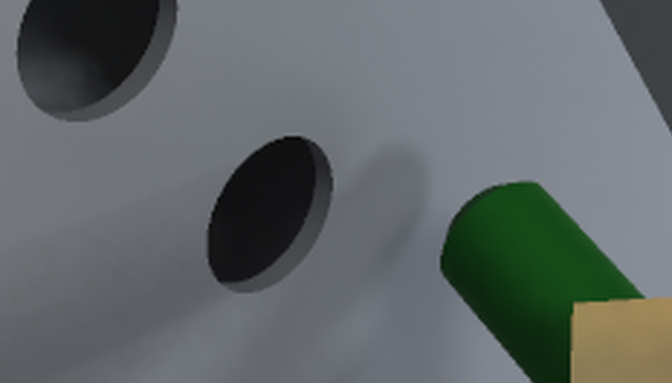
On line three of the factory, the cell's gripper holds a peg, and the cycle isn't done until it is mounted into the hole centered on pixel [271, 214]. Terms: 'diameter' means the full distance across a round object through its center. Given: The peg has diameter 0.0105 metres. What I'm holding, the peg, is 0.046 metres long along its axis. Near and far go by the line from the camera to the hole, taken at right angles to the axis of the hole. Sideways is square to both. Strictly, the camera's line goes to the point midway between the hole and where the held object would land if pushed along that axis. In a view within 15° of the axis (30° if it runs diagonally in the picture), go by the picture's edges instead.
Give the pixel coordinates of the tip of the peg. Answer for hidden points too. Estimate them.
[482, 218]
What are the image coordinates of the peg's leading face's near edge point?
[461, 207]
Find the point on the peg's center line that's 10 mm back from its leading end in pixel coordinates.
[557, 304]
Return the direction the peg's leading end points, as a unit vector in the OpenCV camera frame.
[-0.60, -0.55, 0.58]
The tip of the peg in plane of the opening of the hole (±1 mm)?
No
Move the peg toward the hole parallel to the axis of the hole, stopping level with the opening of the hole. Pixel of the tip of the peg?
[409, 182]
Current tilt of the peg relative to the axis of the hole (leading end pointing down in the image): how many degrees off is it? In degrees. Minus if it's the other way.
-19
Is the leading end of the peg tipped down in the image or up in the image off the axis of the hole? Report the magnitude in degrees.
Up, 19°
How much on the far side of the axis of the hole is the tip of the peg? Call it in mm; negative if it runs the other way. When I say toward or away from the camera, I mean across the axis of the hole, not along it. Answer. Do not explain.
13.6
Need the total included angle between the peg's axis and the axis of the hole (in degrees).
19°
